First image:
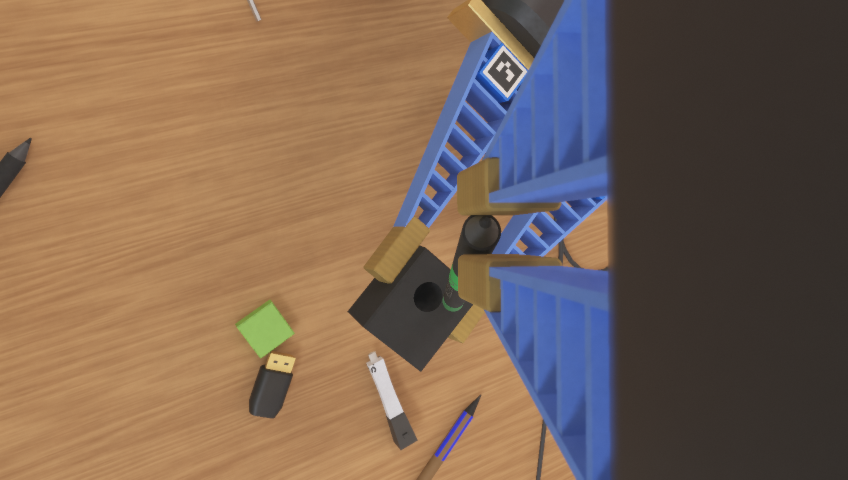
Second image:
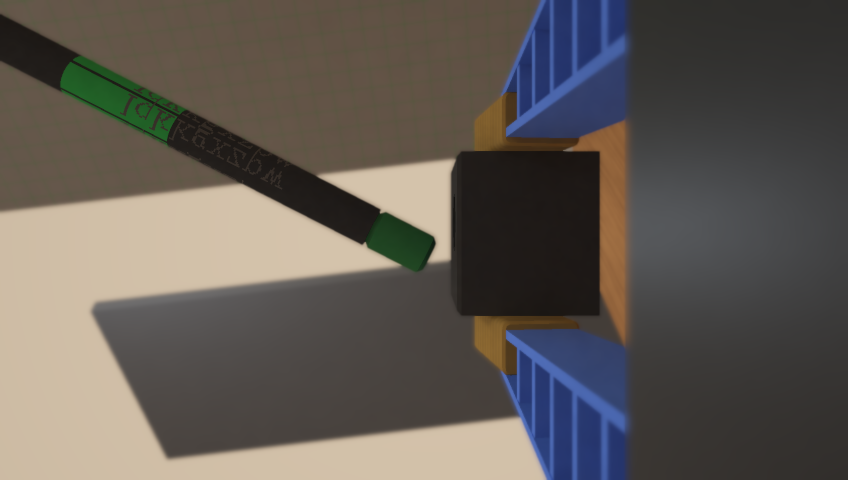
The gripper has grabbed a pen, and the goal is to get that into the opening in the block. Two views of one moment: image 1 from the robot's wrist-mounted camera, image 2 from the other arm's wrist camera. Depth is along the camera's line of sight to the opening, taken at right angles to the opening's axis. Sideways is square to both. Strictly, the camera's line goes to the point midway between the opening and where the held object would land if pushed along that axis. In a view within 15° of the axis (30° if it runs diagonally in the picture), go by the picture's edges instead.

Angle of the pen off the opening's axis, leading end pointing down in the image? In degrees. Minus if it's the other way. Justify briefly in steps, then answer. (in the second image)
Leading end at (429, 256)
50 mm back along its center line: (202, 140)
If it were straight, that would be at (178, 256)
The difference has a component of 115.3 px up in the image
At about 5.06 px/mm, that's 115.3 / 5.06 = 22.8 mm
Its tail end leans asin(22.8 / 50) = 27° that way, so its leading end points down in the image
Answer: +27
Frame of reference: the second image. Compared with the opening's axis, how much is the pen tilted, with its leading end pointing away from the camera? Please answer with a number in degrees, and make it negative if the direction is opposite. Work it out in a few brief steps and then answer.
If it were straight, the pen would be seen about 90° from end-on
It's seen about 86° from end-on
Its tail end leans 90 - 86 = 4° towards the camera, so its leading end points away from the camera
Answer: +4
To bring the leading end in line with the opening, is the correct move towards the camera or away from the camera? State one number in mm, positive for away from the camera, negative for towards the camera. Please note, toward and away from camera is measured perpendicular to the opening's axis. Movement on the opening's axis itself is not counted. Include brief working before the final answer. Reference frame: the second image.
The second image: leading end at (429, 256), opening at (454, 222)
The first image: leading end at (453, 301), opening at (428, 297)
Let g be the gap along the axis, d the offset away from the second image's camera, and s the offset downward in the second image
s ≈ 7.0 mm
In the second image it looks 5.0 mm out along the axis: 1.0 g + 0.04 d = 5.0
In the first image it looks -3.5 mm across the axis (down is positive): 0.99 d + 0.14 s = -3.5
Solving: g = 5.2 mm, d = -4.5 mm
Answer: +4.5
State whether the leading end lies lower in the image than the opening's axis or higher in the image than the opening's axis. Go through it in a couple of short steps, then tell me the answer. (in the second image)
Leading end at (429, 256), opening at (454, 222)
Gap along the axis ≈ 5.1 mm
Pushed straight in, it lands at (455, 256)
Its miss has a component of 34.3 px down in the image
Scale that way ≈ 4.93 px/mm
Offset = 34.3 / 4.93 = 7.0 mm
Answer: lower
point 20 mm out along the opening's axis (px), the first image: (447, 308)
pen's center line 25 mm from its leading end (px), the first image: (456, 292)
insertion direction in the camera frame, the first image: [-0.34, -0.11, 0.93]
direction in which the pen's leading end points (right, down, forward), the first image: [-0.01, 0.22, 0.97]
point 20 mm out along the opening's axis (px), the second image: (357, 222)
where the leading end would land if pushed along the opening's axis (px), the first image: (448, 298)
